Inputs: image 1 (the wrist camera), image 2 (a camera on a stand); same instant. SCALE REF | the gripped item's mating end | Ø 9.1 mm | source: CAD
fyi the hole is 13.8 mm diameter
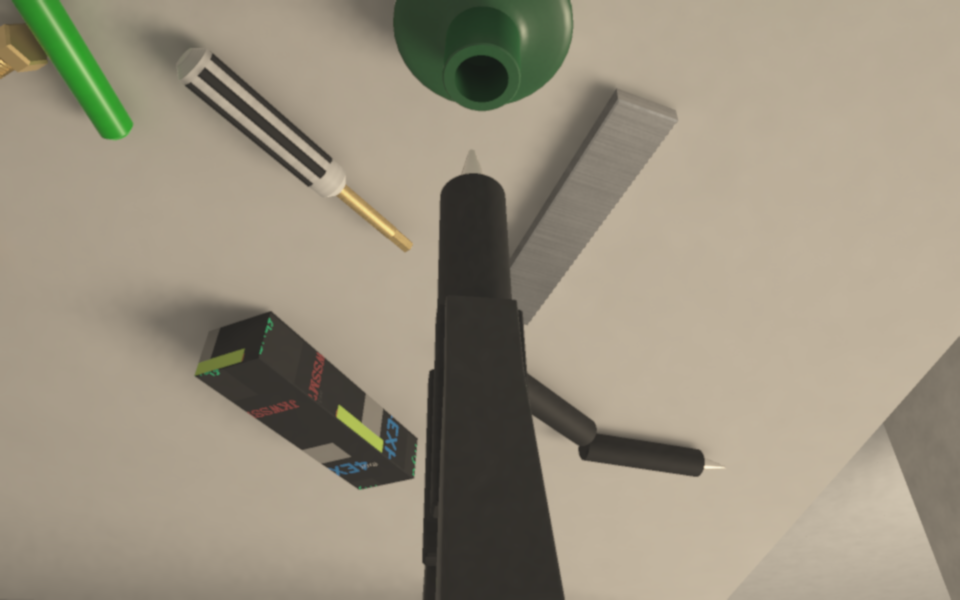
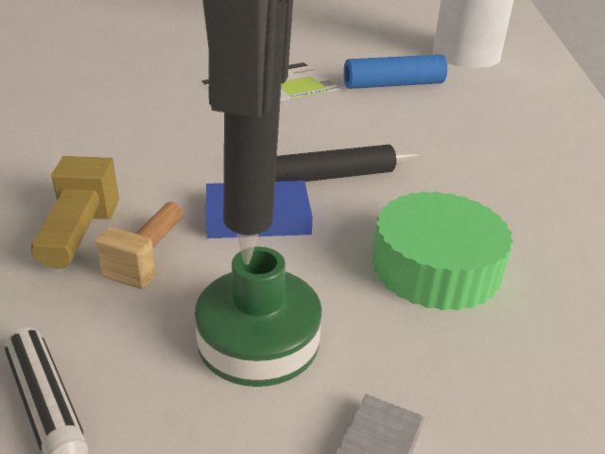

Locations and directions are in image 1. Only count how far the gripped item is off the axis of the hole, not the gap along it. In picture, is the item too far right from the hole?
No

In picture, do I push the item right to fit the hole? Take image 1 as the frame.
Yes

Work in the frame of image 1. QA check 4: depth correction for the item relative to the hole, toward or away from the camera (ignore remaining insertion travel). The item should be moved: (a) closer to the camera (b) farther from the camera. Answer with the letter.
a

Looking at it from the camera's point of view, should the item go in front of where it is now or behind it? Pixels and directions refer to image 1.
front

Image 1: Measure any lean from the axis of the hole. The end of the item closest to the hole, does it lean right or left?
It leans left.

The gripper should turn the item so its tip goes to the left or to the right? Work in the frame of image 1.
So the tip goes to the right.

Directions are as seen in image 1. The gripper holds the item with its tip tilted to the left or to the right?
The tip is tilted to the left.
